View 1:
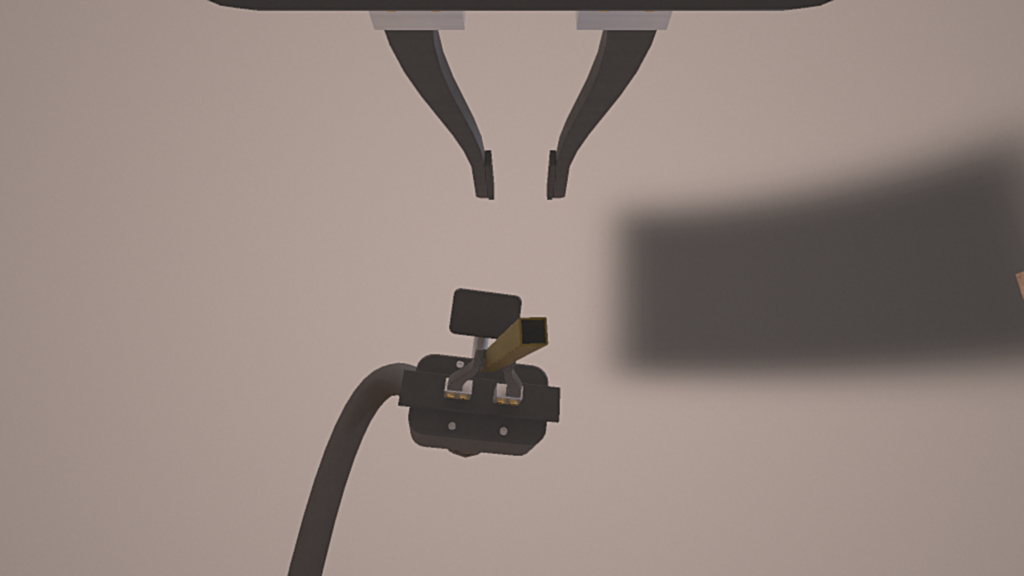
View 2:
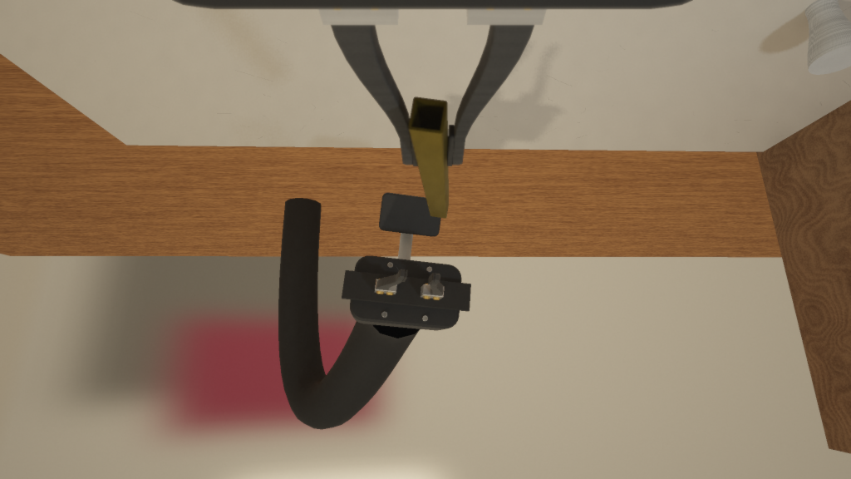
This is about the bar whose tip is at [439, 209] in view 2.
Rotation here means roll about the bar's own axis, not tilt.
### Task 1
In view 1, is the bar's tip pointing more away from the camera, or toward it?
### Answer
Toward

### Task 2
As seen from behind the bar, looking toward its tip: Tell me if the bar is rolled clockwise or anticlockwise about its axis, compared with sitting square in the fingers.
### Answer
Clockwise
